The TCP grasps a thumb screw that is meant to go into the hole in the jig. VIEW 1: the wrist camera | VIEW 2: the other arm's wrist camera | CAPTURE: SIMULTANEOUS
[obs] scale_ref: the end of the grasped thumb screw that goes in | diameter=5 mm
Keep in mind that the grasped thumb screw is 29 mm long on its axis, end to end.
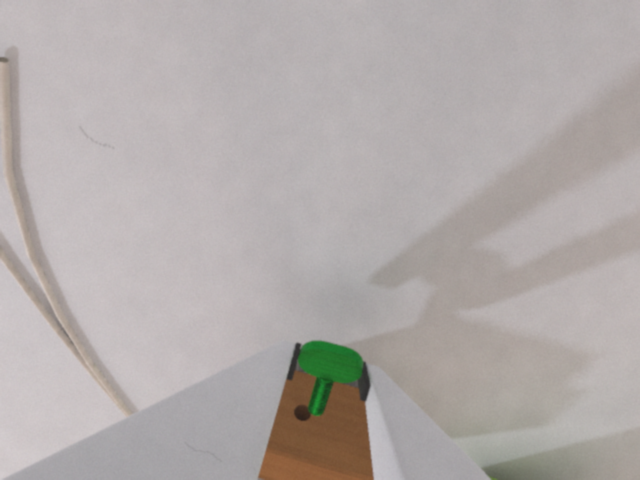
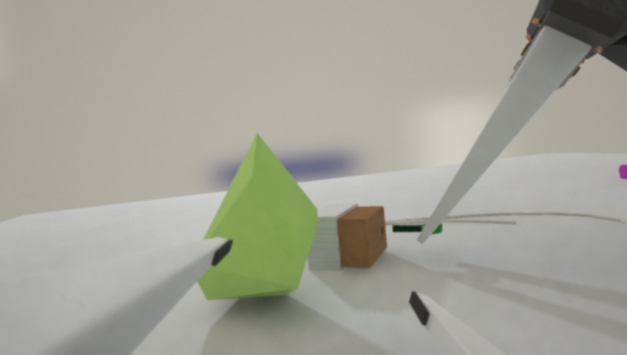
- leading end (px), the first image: (316, 408)
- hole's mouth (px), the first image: (302, 412)
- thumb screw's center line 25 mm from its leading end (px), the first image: (332, 357)
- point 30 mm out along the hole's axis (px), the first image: (322, 353)
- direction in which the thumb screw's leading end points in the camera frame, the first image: [-0.16, 0.75, 0.65]
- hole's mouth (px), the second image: (382, 230)
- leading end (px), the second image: (392, 228)
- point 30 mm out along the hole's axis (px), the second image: (431, 230)
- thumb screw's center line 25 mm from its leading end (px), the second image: (435, 228)
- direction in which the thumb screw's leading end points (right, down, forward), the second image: [-0.92, 0.06, 0.39]
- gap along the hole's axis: 0.76 cm
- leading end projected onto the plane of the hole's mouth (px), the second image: (380, 228)
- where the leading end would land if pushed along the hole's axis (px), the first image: (311, 421)

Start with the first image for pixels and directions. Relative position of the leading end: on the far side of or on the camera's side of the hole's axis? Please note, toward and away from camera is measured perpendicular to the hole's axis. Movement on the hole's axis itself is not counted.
camera's side

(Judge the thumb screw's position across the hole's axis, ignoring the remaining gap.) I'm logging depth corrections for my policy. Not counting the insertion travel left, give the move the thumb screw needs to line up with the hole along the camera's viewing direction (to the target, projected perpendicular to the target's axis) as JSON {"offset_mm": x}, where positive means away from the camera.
{"offset_mm": 1.7}

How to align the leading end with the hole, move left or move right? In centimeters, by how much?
left, 0.34 cm

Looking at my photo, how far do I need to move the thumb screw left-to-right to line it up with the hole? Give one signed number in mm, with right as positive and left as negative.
-3.4 mm

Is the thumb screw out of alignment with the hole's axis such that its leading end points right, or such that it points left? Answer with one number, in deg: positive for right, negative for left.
1.9

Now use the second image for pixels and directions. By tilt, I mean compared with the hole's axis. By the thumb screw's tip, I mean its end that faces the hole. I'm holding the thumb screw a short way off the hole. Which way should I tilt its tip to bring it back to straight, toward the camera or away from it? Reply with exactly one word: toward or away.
away
